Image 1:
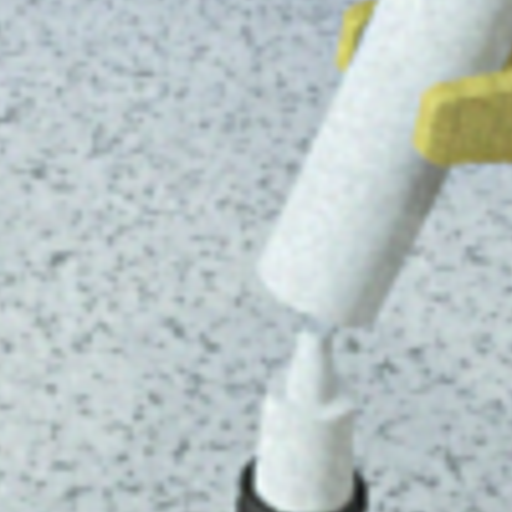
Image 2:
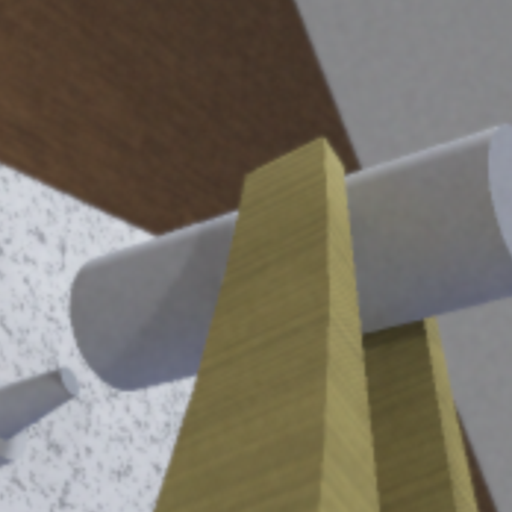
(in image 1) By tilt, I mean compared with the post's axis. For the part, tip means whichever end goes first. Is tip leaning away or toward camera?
toward

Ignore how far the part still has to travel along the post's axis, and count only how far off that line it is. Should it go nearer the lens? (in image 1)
No

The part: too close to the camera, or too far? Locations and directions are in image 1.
Too close

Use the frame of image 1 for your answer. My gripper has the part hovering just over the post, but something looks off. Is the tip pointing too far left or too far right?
Too far left.
